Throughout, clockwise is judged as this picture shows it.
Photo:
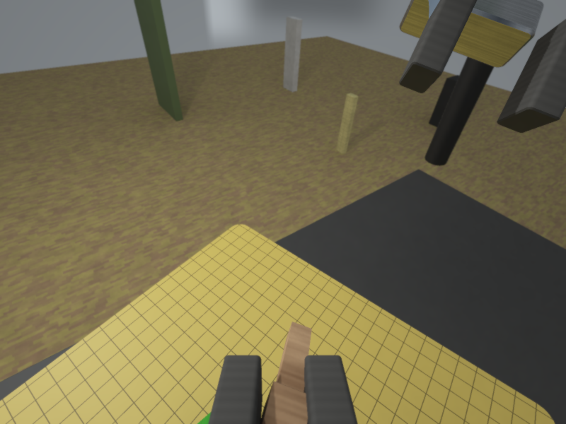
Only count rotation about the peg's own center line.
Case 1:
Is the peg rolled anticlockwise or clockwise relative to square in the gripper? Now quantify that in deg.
clockwise, 16 deg
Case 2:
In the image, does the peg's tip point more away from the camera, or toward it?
away
